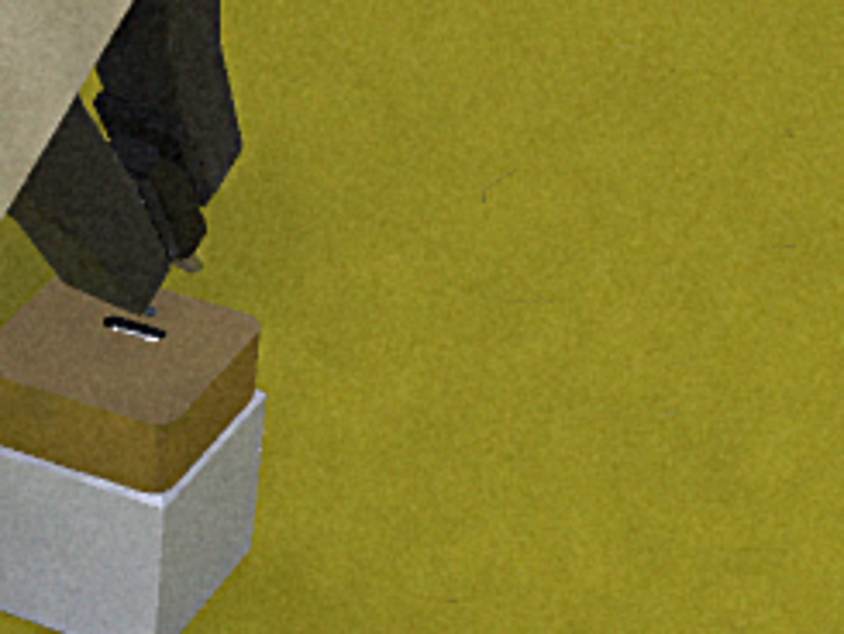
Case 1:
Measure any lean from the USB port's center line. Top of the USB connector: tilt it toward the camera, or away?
Away

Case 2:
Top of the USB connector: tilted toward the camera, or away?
Toward

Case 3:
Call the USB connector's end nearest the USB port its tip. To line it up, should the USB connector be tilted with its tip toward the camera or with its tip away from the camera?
Tilt it 32.1° with its tip toward the camera.

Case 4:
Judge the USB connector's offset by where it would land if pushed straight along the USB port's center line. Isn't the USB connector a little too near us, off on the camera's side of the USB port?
Yes

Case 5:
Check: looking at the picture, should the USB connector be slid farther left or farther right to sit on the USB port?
Farther left

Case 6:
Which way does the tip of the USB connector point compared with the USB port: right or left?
Right

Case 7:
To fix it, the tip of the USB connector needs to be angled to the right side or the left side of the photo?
It needs to be angled to the left side.
